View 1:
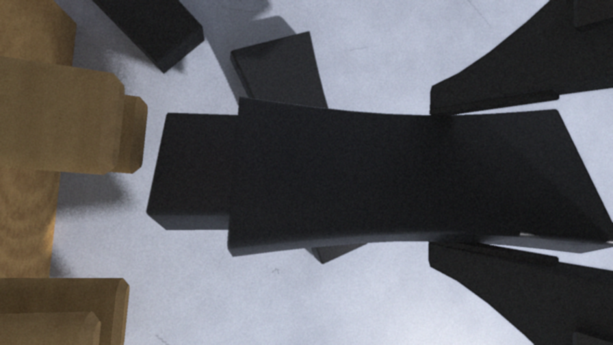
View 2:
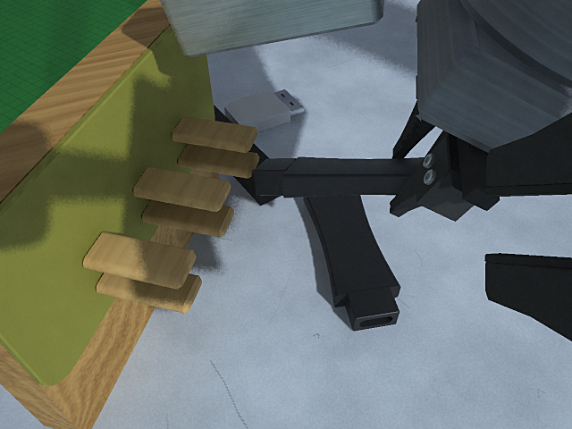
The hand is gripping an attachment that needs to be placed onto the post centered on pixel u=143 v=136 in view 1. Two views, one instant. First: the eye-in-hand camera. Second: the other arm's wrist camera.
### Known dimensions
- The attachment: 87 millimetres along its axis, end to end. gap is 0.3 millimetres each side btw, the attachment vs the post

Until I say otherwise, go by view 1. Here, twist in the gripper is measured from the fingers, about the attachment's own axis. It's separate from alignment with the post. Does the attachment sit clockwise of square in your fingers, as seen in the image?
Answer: Yes

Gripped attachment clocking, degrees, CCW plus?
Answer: -25°

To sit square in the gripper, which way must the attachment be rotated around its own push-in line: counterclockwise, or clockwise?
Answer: It must be rotated counterclockwise, by 25 degrees.

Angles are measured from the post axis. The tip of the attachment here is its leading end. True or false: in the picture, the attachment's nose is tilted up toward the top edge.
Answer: False

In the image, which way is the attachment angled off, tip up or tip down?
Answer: Tip down

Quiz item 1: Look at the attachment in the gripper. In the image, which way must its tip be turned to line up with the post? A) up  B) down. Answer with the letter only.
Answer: A

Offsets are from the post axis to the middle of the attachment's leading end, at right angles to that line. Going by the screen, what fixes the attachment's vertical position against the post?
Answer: Bring it higher

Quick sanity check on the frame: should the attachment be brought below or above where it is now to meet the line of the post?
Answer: Above

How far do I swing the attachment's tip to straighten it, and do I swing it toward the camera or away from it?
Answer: 9°, toward the camera

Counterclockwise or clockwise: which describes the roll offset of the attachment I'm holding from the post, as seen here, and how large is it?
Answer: Clockwise, 25°.

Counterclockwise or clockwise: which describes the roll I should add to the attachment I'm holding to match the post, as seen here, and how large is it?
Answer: Counterclockwise, 25°.
